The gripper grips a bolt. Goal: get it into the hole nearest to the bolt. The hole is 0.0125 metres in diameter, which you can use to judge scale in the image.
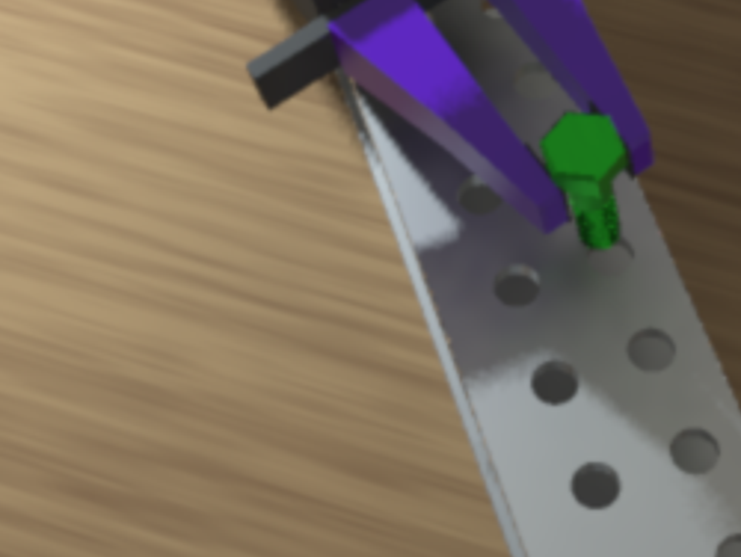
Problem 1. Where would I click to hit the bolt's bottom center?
(599, 231)
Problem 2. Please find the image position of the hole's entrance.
(610, 254)
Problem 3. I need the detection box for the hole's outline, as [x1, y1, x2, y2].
[586, 234, 634, 276]
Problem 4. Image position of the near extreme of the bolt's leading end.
(599, 251)
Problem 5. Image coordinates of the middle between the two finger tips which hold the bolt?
(599, 186)
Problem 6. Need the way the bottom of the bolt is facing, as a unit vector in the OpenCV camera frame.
[0.13, 0.57, 0.81]
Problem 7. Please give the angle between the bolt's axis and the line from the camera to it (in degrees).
26.1
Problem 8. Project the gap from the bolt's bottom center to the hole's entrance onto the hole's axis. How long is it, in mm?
6 mm
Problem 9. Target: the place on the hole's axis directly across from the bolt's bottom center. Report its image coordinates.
(610, 244)
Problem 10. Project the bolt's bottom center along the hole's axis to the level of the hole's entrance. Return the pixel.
(599, 242)
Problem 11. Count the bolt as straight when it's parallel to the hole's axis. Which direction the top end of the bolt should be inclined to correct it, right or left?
It should be inclined to the right.
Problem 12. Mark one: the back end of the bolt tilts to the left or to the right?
left
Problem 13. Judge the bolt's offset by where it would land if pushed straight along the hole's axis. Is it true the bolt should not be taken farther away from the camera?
Yes
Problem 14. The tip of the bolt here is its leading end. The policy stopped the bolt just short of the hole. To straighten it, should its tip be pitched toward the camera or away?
Its tip should be pitched toward the camera.
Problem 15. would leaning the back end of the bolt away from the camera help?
yes
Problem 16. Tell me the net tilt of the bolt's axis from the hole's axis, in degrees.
7.0
